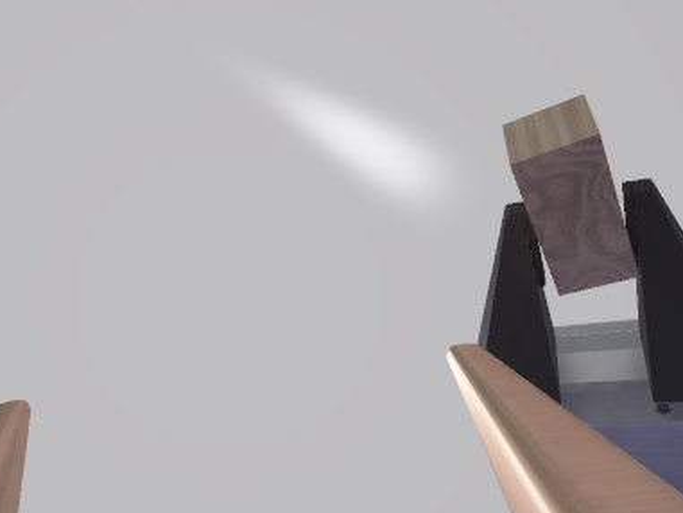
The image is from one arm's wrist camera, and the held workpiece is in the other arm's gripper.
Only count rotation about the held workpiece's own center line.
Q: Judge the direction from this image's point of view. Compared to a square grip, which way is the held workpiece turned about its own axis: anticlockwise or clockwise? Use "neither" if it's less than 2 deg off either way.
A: Anticlockwise

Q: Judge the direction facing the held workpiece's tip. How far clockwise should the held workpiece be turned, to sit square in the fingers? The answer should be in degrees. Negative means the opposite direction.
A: 5

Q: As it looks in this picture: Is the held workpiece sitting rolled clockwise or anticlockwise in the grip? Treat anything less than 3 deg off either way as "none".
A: Anticlockwise
